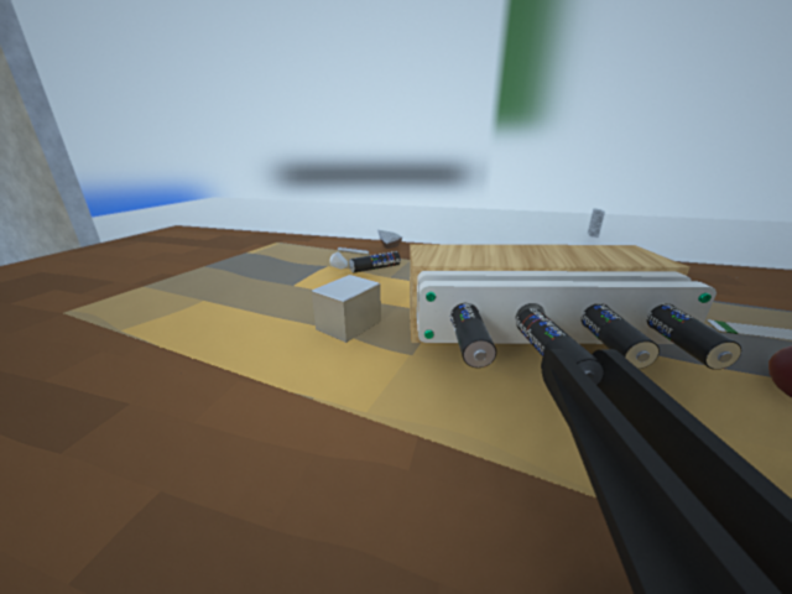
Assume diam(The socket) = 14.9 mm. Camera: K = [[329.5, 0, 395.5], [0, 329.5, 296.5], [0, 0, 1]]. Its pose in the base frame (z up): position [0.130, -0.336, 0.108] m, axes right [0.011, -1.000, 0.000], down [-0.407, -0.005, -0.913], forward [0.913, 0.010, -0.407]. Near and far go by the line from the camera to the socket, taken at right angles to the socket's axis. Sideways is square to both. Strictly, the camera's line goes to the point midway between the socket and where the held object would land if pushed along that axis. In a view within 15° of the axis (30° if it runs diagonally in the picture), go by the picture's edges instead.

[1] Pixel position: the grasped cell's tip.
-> (529, 320)

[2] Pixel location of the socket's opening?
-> (530, 316)

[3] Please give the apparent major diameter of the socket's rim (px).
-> 30

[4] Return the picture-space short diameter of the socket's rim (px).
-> 25

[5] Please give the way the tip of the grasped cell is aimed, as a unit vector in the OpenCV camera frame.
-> [-0.03, -0.34, 0.94]

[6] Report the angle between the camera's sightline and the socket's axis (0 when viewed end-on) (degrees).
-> 34

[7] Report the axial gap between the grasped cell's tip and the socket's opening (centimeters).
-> 0.1

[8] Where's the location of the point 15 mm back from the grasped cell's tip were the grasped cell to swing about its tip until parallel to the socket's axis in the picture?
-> (541, 335)

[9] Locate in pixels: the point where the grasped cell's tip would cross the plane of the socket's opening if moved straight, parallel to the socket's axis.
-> (529, 320)

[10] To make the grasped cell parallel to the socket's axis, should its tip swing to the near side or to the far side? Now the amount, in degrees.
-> 2° to the near side

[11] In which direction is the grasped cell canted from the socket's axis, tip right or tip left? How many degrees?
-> 5° left

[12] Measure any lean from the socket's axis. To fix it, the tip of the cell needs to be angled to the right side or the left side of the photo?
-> It needs to be angled to the right side.

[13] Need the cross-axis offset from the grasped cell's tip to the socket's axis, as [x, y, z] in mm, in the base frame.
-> [0.0, 0.0, 2.3]

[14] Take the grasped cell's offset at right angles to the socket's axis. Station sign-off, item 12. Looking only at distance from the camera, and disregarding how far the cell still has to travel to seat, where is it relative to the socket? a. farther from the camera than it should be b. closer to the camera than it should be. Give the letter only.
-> a

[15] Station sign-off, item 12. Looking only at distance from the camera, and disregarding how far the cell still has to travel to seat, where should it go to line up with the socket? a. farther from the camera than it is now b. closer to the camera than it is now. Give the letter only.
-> b

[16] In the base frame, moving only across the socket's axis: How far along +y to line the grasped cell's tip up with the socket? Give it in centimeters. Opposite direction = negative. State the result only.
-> 0.0

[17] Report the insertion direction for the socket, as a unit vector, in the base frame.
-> [1.00, 0.00, 0.00]

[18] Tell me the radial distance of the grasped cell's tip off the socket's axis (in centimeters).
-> 0.2
